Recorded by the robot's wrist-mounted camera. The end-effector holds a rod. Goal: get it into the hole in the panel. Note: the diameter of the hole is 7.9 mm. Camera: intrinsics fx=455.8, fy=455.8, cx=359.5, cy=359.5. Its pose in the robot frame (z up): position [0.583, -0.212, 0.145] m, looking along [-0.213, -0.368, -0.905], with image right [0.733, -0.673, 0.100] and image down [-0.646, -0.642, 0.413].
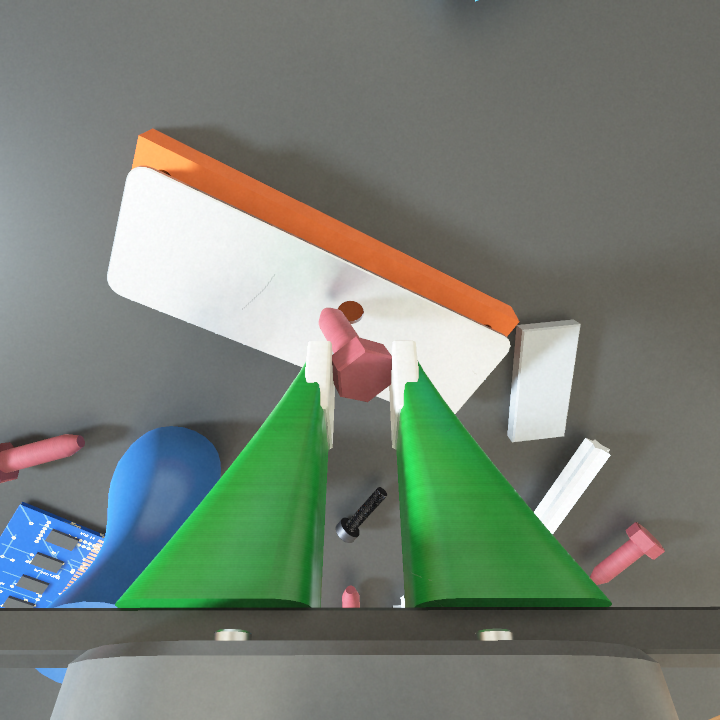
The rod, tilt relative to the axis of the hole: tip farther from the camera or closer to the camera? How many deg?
5° farther
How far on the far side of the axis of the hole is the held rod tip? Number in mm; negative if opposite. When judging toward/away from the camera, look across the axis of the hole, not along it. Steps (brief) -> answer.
Tip at [327, 314], hole at [350, 312]
Gap along the axis ≈ 4.7 mm
Pushed straight in, it lands at [328, 305]
Its miss has a component of 4.9 px closer to the camera
Scale that way ≈ 2.97 px/mm
Offset = 4.9 / 2.97 = 1.6 mm
Final answer: -1.6
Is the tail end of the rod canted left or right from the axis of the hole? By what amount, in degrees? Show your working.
Tip at [327, 314]
30 mm back along its center line: [362, 370]
If it were straight, that would be at [319, 379]
The difference has a component of 41.4 px right
At about 4.32 px/mm, that's 41.4 / 4.32 = 9.6 mm
Its tail end leans asin(9.6 / 30) = 19° that way, so its tip points left
Final answer: 19° right
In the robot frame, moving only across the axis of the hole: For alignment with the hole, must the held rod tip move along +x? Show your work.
Move right ≈ 6.6 mm, along [0.67, -0.74, 0.08]
Move farther from the camera ≈ 1.6 mm, along [-0.71, -0.67, -0.21]
x: 6.6 × 0.67 + 1.6 × -0.71 = 3.3 mm
Final answer: yes
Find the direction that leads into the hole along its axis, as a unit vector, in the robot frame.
[0.21, 0.08, -0.97]
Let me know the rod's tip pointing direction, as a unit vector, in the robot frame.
[-0.07, 0.26, -0.96]
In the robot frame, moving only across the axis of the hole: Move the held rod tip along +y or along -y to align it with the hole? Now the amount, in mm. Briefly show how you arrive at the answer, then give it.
Move right ≈ 6.6 mm, along [0.67, -0.74, 0.08]
Move farther from the camera ≈ 1.6 mm, along [-0.71, -0.67, -0.21]
y: 6.6 × -0.74 + 1.6 × -0.67 = -6.0 mm
Final answer: 6.0 mm -y
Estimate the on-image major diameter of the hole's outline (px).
27
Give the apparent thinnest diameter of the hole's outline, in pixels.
23
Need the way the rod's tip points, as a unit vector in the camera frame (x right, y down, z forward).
[-0.32, -0.52, 0.79]
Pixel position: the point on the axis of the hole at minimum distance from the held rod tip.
[350, 320]
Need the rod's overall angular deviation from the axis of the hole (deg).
19
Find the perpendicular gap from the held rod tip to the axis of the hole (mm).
6.8
